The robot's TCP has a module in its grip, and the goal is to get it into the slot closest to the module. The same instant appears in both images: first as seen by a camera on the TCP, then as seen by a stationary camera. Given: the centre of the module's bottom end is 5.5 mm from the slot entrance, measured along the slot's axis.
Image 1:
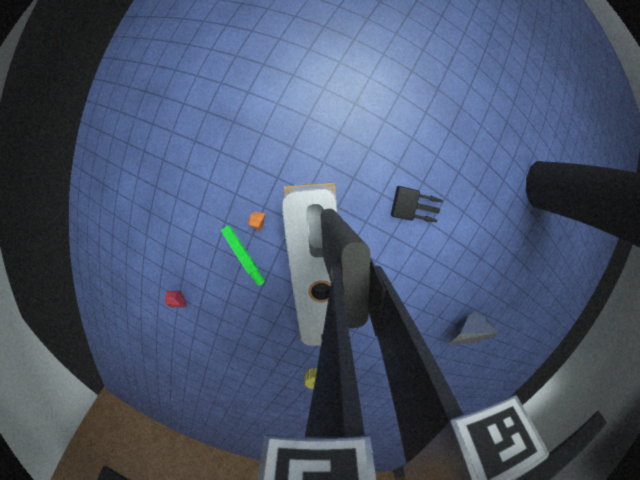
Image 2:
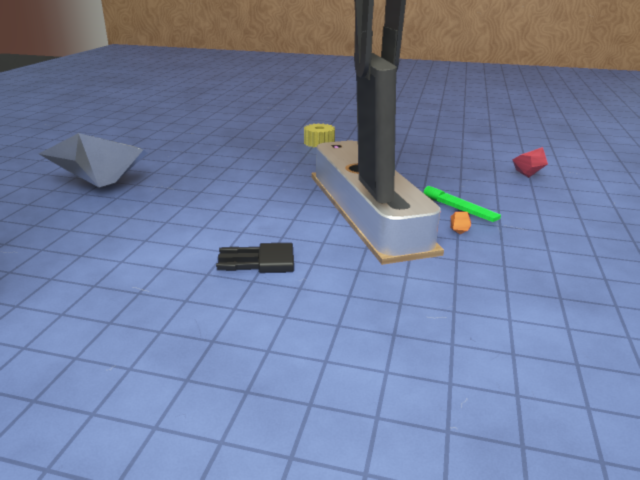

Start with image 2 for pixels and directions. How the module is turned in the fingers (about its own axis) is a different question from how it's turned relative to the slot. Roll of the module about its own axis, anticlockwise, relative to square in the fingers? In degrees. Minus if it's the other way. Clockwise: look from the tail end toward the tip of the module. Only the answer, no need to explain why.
+4
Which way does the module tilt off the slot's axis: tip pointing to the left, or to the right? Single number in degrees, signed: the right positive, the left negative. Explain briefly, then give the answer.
Tip at (375, 189)
50 mm back along its center line: (375, 119)
If it were straight, that would be at (380, 117)
The difference has a component of 5.0 px to the left
At about 1.56 px/mm, that's 5.0 / 1.56 = 3.2 mm
Its tail end leans asin(3.2 / 50) = 4° that way, so its tip points to the right
So: +4
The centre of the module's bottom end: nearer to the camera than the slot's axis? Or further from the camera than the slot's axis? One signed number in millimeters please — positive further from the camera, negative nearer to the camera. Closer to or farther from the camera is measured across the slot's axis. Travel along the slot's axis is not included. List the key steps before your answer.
Image 2: tip at (375, 189), slot at (389, 196)
Image 1: tip at (329, 235), slot at (316, 231)
Let g be the gap along the axis, d the offset away from image 2's camera, and s the offset to the right in image 2
s ≈ -10.0 mm
In image 2 it looks 4.2 mm out along the axis: 0.92 g + 0.39 d + 0.01 s = 4.2
In image 1 it looks 3.1 mm out along the axis: 0.31 g + 0.9 d - 0.32 s = 3.1
Solving: g = 5.5 mm, d = -2.0 mm
So: -2.0
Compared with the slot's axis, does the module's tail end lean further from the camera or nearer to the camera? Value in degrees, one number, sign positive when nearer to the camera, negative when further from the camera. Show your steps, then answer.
If it were straight, the module would be seen about 68° from end-on
It's seen about 63° from end-on
Its tail end leans 68 - 63 = 5° nearer to the camera, so its tip points further from the camera
So: +5
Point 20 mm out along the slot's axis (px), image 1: (316, 240)
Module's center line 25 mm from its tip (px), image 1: (334, 245)
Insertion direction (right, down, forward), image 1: [-0.01, -0.35, 0.94]
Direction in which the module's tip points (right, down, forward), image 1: [-0.10, -0.29, 0.95]
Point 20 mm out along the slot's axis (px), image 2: (392, 169)
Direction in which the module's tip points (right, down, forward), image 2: [0.07, 0.84, 0.54]
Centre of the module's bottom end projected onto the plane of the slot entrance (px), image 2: (375, 196)
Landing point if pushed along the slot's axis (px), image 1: (329, 233)
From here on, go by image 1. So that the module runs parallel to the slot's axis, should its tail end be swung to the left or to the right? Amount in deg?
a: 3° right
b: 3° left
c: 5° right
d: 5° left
d
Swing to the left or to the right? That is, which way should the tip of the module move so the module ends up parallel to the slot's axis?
Right
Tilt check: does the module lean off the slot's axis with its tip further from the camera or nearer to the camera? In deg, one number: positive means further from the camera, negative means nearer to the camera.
+3
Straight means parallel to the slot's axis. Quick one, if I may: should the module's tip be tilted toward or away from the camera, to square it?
Toward
